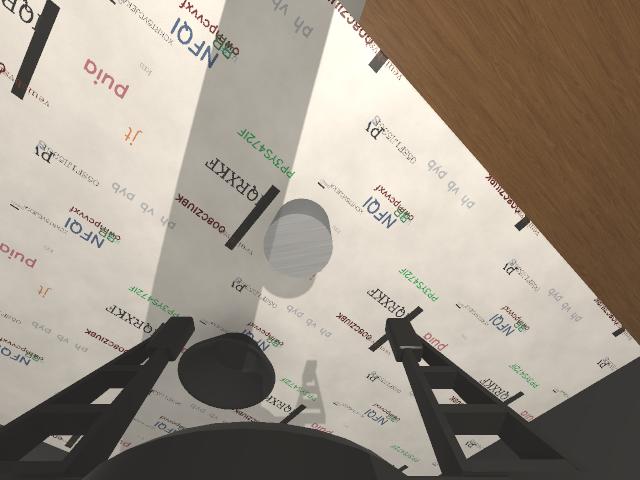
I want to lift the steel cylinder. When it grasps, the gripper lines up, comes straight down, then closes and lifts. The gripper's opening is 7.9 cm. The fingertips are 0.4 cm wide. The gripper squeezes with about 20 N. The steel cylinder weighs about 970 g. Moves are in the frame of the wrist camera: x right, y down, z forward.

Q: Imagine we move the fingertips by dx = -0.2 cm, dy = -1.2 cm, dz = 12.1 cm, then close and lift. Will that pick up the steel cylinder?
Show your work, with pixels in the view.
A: Open fingertips: [259, 265] and [347, 266]
Their height above the table: 3.3 cm
Way in: clear.
The fingers overlap it by 2.1 cm from their tips.
They meet a corner or a slope.
That's too steep for friction to hold.
Answer: No.
